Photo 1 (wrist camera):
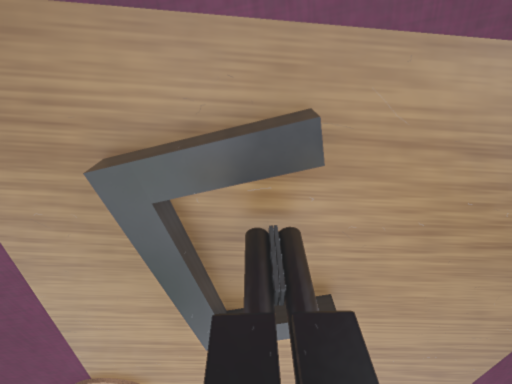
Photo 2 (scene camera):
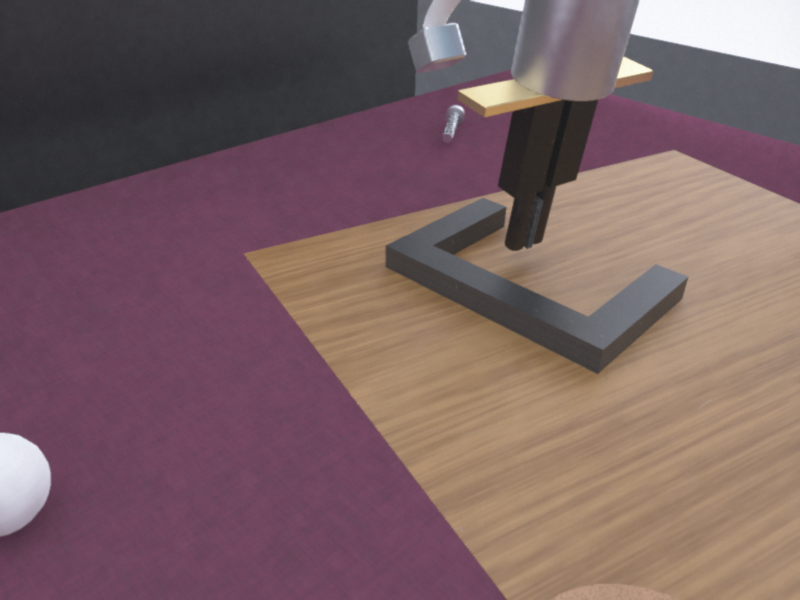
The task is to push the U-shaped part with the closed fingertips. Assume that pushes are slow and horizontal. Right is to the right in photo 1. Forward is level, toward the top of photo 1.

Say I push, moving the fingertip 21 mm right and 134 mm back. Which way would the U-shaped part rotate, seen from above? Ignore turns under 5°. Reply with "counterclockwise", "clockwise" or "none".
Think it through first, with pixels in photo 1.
The push goes from (272, 232) to (291, 354).
In photo 1, it goes mostly down.
The center of mass is at (221, 266).
The push's line passes right of the center of mass.
Pushing down, right of the center of mass, turns it clockwise.
Answer: clockwise
